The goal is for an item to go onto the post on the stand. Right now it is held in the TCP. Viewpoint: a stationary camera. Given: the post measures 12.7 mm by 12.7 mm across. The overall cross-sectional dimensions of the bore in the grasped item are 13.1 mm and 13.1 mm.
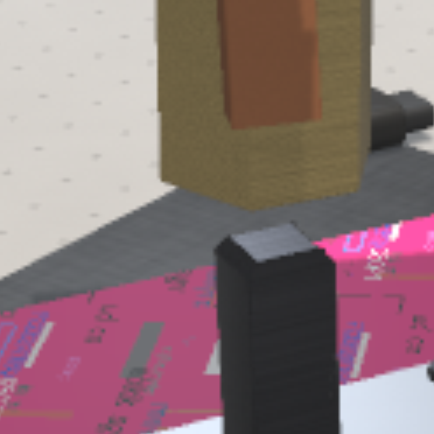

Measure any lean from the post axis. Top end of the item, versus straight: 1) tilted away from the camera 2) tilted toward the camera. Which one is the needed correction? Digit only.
1
